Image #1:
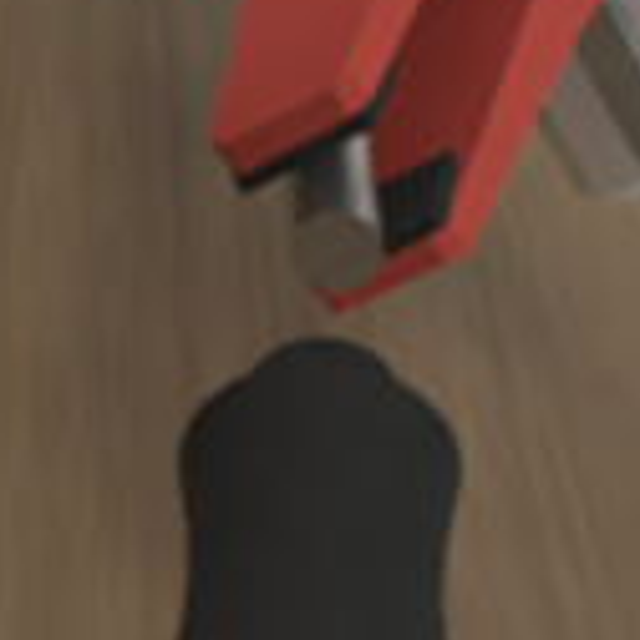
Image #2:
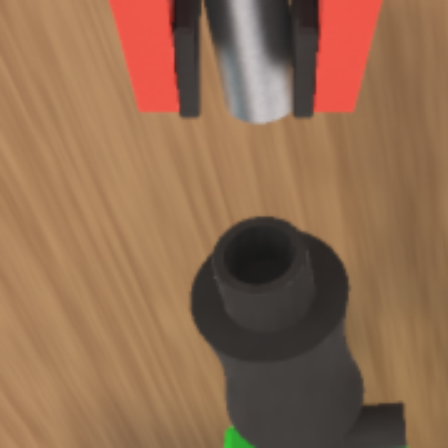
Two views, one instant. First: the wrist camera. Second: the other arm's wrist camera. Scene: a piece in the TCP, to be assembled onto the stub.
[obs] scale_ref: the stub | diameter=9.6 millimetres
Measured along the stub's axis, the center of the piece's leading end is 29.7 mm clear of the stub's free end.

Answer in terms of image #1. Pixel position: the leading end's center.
(323, 396)
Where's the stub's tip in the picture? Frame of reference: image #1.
(336, 252)
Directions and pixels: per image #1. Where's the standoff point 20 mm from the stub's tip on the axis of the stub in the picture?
(346, 364)
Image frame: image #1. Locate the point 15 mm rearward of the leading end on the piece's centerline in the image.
(318, 512)
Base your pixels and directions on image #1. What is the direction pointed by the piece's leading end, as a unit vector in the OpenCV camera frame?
[-0.01, -0.75, 0.66]
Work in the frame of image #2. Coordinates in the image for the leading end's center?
(259, 254)
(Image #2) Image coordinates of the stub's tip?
(262, 95)
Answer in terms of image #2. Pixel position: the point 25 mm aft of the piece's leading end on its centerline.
(281, 343)
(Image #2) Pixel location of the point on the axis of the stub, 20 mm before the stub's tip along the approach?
(280, 207)
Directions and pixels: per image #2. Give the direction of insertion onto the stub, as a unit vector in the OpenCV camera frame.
[-0.11, -0.53, -0.84]
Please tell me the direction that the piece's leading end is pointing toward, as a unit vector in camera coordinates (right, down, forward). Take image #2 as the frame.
[-0.13, -0.45, -0.89]
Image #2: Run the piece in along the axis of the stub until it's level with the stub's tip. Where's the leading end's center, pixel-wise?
(228, 97)
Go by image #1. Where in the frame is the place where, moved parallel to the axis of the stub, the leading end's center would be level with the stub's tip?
(311, 223)
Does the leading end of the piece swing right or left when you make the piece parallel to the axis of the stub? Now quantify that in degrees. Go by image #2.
1.7 degrees right
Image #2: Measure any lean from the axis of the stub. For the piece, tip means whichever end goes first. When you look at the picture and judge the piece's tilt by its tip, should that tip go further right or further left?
The tip should go further right.
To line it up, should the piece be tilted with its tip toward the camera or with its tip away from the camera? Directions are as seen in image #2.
Tilt it 5.2° with its tip away from the camera.
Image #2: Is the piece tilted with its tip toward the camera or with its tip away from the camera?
It's tilted 5.2° with its tip toward the camera.
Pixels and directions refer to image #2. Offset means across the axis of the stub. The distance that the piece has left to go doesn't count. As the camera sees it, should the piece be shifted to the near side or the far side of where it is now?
the near side
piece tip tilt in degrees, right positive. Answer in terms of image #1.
4.1
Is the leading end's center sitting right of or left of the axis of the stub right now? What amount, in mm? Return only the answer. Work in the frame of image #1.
2 mm left
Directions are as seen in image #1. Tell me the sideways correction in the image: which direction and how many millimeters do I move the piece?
Right, 2 mm
